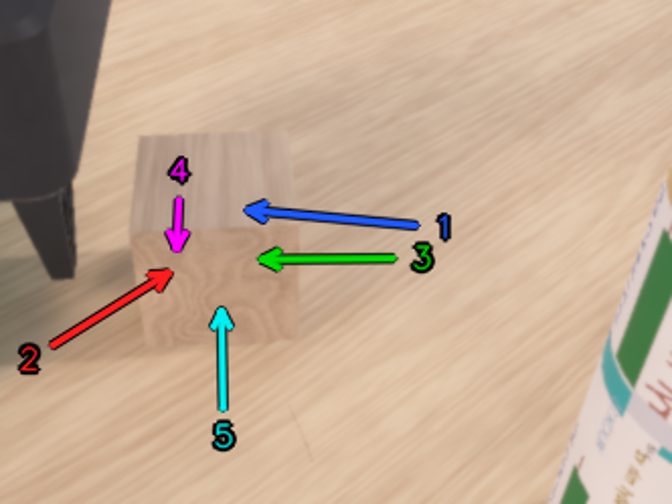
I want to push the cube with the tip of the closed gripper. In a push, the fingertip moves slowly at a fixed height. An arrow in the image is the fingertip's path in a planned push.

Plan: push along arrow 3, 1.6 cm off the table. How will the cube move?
It slides along with almost no turn.
